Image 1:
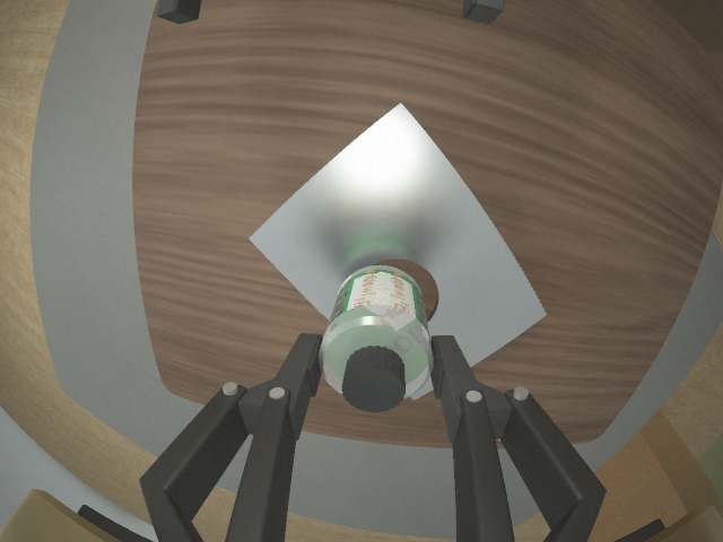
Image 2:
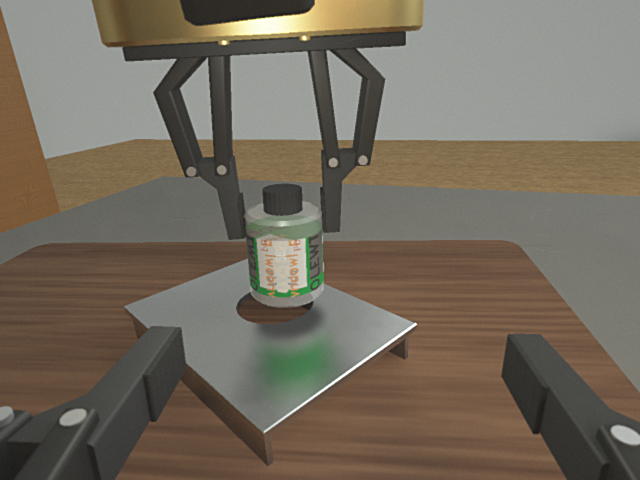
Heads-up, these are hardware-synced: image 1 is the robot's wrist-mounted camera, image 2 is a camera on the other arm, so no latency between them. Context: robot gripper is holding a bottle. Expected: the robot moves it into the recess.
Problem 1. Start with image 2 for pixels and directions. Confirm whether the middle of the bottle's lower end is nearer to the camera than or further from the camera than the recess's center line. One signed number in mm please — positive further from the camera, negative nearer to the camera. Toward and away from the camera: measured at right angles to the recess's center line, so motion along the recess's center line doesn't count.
-3.5
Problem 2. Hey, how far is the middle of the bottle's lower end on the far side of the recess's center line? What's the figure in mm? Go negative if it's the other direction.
-3.5
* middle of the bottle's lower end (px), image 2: x=287, y=290
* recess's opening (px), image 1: x=395, y=300
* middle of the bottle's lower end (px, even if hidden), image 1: x=380, y=303
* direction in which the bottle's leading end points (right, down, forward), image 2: [0.02, 0.93, 0.36]
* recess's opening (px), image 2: x=275, y=302
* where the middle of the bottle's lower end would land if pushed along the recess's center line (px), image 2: x=288, y=304
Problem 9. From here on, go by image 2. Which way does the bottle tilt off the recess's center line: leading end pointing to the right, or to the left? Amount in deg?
2° left
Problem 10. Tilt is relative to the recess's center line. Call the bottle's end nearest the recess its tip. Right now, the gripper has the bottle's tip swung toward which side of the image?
Left
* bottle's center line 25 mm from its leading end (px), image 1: x=378, y=331
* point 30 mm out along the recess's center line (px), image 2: x=270, y=257
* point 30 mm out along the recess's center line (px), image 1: x=398, y=331
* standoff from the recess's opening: 9.0 mm
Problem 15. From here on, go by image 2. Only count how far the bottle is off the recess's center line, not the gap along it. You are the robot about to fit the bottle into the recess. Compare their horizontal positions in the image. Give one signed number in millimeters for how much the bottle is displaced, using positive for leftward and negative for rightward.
-8.0 mm
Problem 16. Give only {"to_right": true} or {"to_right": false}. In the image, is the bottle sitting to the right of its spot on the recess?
{"to_right": true}
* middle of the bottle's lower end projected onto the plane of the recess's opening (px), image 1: x=380, y=295
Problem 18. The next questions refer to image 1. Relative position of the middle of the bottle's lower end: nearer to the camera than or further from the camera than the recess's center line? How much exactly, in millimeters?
3.5 mm nearer
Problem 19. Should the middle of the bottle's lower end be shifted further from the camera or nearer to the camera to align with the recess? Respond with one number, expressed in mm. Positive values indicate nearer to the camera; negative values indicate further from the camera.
-3.5
